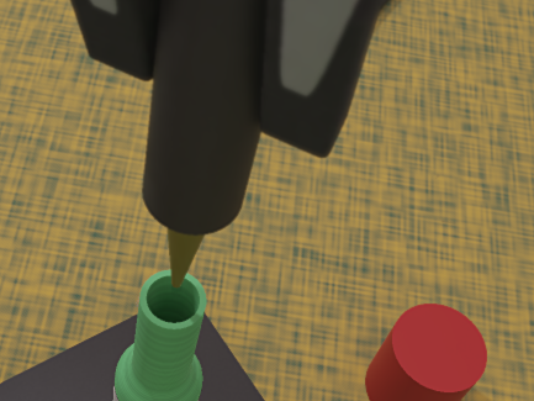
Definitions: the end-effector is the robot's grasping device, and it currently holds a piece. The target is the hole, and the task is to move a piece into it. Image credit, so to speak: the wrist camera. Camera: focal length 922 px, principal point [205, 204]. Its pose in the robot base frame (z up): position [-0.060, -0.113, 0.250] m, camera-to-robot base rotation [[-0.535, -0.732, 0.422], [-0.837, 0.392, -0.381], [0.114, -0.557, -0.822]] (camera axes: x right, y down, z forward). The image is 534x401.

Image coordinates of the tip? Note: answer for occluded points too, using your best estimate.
[176, 283]
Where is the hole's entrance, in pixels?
[173, 298]
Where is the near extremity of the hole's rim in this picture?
[168, 322]
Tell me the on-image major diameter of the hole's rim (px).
54 px
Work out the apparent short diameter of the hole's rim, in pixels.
47 px
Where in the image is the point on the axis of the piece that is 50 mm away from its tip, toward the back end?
[206, 115]
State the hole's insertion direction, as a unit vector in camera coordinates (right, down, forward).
[-0.11, 0.56, 0.82]
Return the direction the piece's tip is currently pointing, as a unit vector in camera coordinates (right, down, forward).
[-0.12, 0.56, 0.82]
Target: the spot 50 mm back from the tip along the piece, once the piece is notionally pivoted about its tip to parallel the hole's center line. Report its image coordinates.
[206, 117]
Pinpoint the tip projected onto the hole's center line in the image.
[176, 282]
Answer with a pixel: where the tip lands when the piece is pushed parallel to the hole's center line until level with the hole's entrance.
[173, 299]
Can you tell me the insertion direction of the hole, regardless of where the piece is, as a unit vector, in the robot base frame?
[0.00, 0.00, -1.00]
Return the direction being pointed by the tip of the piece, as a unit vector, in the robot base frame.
[-0.01, 0.01, -1.00]
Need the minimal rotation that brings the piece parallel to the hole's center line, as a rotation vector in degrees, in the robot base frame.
[0, 0, 0]
